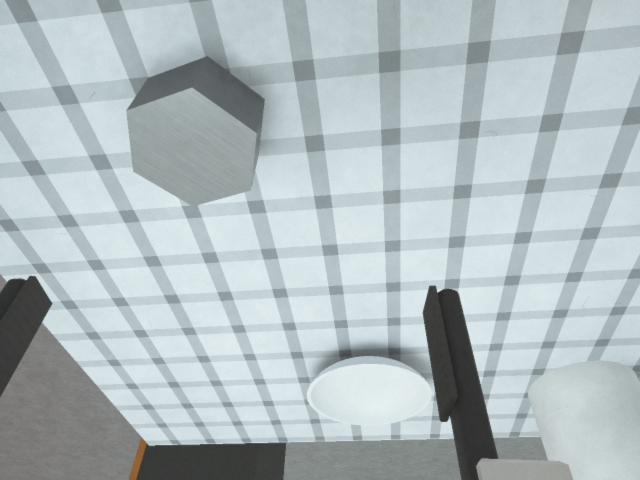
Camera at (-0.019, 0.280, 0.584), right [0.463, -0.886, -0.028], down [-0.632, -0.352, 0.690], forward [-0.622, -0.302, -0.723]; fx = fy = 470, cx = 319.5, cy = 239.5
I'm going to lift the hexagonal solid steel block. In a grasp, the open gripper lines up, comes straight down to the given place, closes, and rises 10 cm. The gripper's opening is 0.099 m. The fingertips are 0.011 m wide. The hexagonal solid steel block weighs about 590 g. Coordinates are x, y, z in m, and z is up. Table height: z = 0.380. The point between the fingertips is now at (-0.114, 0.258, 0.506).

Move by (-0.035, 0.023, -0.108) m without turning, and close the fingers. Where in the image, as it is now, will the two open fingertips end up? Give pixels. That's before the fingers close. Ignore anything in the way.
(90, 137) and (306, 141)

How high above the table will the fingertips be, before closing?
0.019 m

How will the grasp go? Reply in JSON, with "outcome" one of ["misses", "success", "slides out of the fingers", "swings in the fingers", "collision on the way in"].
{"outcome": "success"}

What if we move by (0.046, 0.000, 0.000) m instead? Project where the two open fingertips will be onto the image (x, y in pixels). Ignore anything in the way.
(68, 157) and (568, 167)

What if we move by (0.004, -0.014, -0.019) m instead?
(126, 247) and (464, 254)

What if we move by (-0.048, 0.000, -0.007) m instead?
(39, 355) and (335, 363)

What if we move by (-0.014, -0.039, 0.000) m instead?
(177, 357) and (503, 366)
